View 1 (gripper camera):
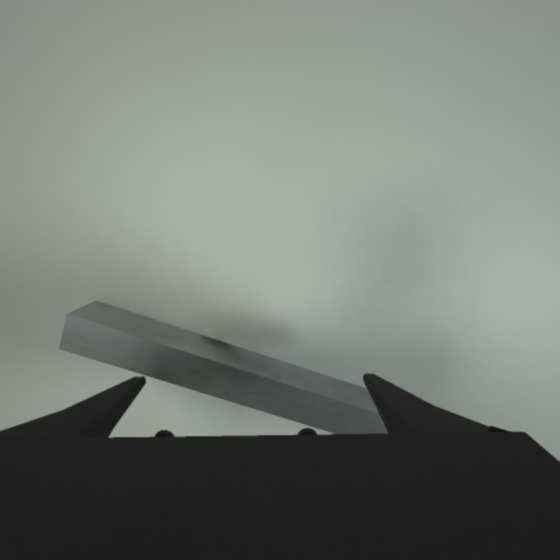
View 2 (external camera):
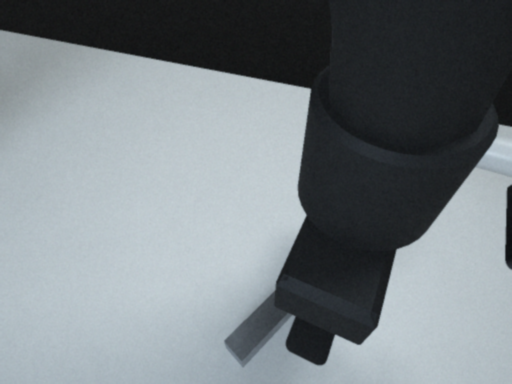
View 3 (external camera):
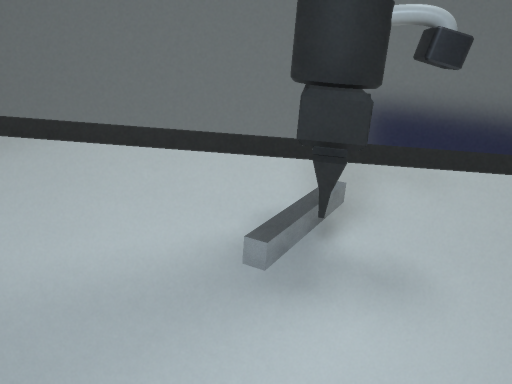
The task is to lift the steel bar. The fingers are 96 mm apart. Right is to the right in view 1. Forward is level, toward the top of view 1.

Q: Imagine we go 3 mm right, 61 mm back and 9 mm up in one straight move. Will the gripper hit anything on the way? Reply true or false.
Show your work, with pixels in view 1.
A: Path of the gripper's tip: (254, 378) to (262, 508)
Height above the table: 31 mm to 40 mm
Nothing is in the way.
Answer: false
